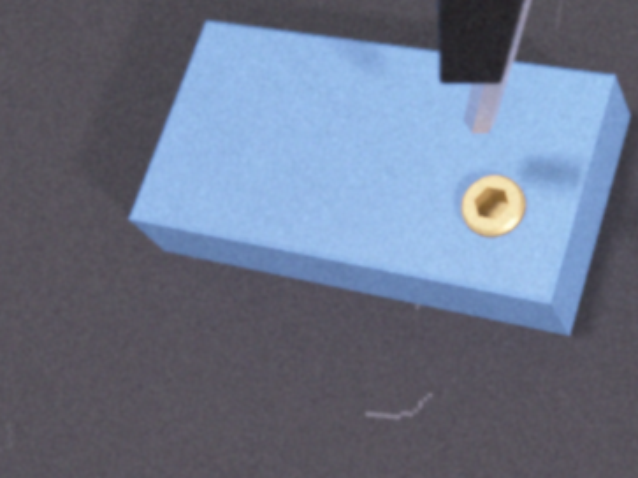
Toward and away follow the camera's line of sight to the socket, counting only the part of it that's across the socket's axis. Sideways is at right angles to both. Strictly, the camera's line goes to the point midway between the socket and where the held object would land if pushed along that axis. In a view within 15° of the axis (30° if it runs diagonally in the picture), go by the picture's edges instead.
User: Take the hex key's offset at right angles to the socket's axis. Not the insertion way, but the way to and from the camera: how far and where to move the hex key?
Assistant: 3.2 mm closer to the camera

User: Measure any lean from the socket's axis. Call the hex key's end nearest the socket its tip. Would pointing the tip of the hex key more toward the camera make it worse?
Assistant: No

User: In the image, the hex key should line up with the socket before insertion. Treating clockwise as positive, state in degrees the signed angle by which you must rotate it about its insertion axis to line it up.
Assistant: +17°

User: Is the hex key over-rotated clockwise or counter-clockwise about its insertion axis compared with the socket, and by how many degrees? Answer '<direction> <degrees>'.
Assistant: counter-clockwise 17

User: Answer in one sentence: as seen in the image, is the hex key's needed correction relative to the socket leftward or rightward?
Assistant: Its needed correction is leftward.

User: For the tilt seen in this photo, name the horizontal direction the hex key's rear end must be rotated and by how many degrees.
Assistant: Left, 13°

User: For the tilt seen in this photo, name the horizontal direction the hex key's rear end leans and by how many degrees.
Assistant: Right, 13°

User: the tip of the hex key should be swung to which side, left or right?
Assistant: right
